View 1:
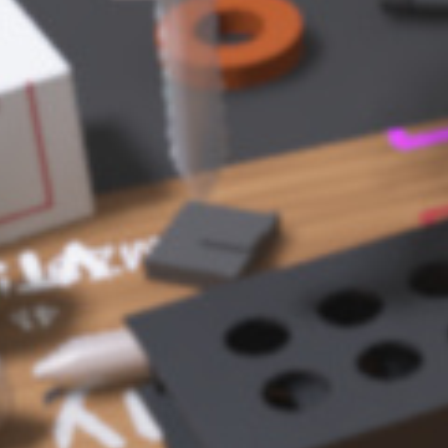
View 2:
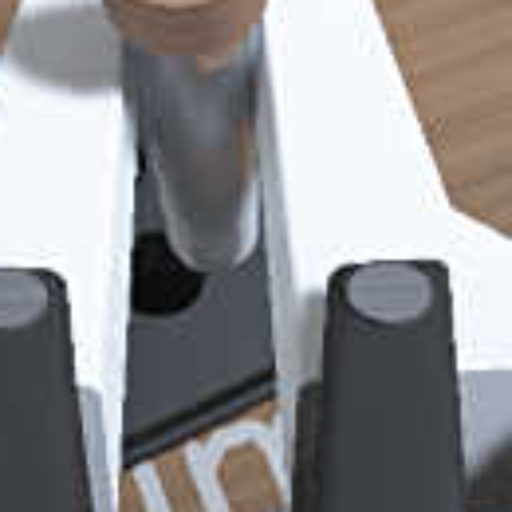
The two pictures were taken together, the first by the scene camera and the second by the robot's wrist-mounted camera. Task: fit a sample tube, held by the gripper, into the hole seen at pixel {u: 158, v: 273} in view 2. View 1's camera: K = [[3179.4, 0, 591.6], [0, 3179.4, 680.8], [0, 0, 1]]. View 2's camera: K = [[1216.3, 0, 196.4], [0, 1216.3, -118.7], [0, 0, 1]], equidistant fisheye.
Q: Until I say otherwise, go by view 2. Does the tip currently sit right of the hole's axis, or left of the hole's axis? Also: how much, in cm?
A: right, 0.76 cm
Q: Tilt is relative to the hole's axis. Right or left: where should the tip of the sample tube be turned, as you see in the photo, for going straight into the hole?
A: left
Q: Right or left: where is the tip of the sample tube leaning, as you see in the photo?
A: right
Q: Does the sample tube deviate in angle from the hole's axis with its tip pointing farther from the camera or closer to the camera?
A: farther
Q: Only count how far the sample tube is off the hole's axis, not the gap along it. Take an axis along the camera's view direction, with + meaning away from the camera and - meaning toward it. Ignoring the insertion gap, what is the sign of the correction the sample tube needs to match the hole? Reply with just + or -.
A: +
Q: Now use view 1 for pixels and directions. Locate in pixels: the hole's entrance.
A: (257,336)
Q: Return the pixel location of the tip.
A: (203,198)
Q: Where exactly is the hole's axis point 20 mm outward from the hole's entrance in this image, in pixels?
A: (246,252)
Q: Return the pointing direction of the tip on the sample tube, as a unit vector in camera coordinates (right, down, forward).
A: [0.00, 0.77, 0.63]
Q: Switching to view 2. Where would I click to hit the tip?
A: (215,252)
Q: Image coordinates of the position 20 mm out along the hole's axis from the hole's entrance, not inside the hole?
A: (152,222)
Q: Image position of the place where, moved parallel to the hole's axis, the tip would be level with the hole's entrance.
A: (215,319)
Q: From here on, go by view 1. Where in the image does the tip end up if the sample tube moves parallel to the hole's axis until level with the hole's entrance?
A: (220,316)
